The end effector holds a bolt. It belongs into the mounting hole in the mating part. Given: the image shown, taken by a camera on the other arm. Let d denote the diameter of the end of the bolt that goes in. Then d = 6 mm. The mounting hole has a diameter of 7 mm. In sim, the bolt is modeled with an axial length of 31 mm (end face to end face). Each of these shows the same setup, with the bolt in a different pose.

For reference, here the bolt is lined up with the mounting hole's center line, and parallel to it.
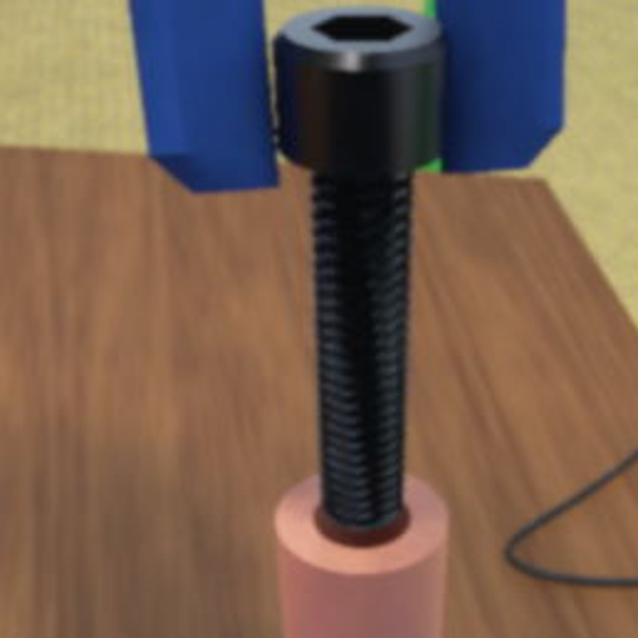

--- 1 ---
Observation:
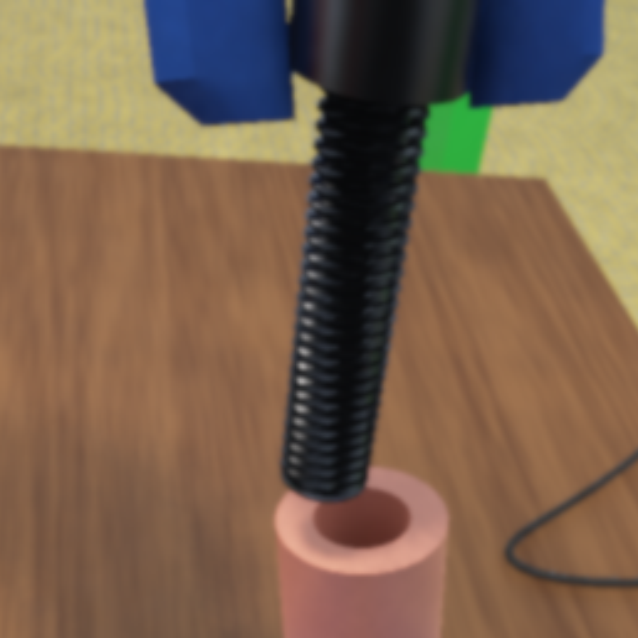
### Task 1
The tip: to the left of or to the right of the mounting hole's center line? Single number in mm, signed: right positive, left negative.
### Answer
-2.6
